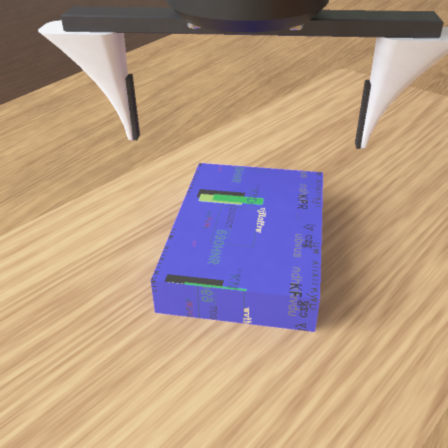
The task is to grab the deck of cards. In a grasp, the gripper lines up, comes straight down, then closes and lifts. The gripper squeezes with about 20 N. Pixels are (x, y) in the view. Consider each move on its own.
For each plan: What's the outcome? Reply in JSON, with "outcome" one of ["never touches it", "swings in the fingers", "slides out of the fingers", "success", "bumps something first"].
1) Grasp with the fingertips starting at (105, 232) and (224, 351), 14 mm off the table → {"outcome": "slides out of the fingers"}
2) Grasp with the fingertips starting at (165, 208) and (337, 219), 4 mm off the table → {"outcome": "success"}
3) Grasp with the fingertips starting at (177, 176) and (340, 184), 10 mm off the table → {"outcome": "slides out of the fingers"}
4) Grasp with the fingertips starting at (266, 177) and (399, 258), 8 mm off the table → {"outcome": "slides out of the fingers"}
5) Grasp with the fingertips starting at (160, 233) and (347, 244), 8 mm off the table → {"outcome": "success"}
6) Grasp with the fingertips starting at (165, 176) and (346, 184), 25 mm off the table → {"outcome": "never touches it"}
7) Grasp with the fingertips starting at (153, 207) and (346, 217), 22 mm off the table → {"outcome": "never touches it"}
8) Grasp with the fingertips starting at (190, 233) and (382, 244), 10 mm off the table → {"outcome": "bumps something first"}
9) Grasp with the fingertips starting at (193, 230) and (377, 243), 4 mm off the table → {"outcome": "bumps something first"}
